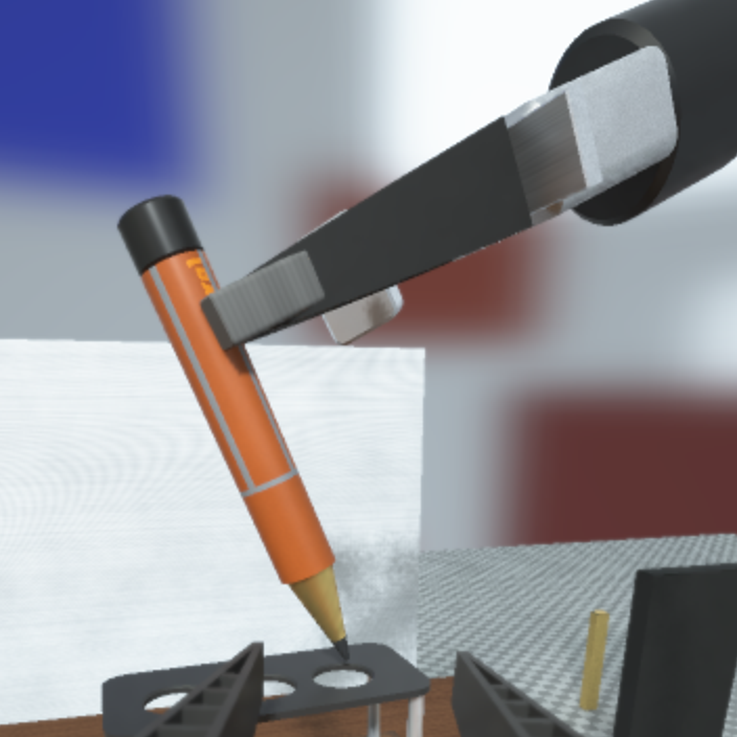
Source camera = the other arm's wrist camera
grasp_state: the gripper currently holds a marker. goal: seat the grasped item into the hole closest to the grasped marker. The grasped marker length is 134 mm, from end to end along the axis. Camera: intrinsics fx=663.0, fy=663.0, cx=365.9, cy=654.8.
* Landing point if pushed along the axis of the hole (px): (347, 670)
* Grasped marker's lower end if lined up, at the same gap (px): (342, 663)
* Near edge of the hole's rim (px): (342, 686)
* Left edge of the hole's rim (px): (312, 675)

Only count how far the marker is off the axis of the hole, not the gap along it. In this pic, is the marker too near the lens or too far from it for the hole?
Too far
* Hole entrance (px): (342, 674)
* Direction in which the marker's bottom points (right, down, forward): [0.37, 0.86, 0.34]
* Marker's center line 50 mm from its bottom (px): (284, 516)

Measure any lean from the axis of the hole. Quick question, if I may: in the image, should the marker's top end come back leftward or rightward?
It should come back 22° rightward.

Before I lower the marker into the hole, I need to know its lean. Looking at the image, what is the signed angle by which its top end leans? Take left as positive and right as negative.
22°

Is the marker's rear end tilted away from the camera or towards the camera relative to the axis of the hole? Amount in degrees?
Towards, 1°
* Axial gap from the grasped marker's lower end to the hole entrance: 4 mm
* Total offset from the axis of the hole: 4 mm
